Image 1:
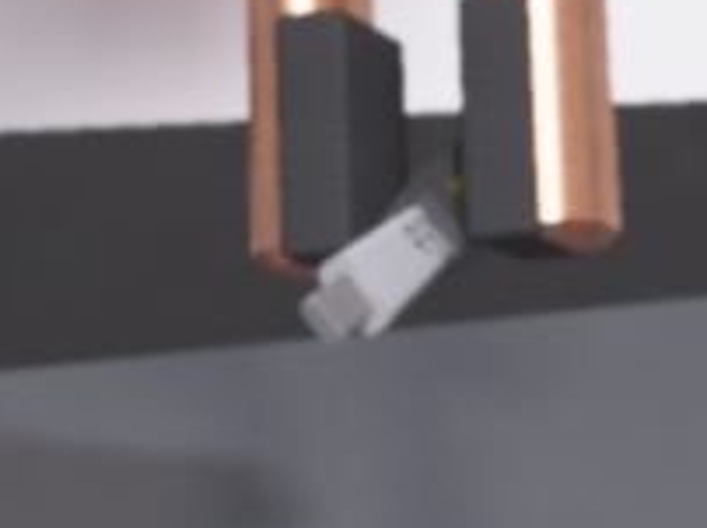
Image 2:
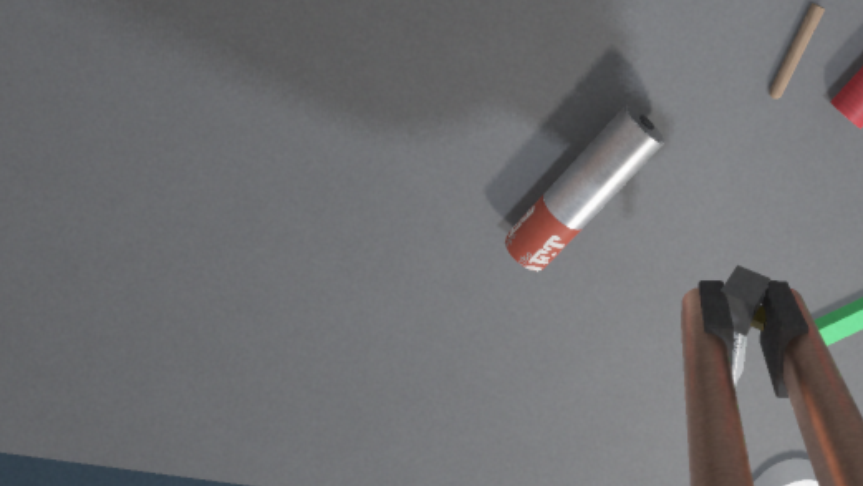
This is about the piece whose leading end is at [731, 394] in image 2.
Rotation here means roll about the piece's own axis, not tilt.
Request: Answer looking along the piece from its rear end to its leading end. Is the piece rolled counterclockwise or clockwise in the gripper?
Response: clockwise
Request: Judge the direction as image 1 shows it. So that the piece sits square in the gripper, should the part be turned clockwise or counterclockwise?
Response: clockwise
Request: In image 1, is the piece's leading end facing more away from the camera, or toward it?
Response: toward
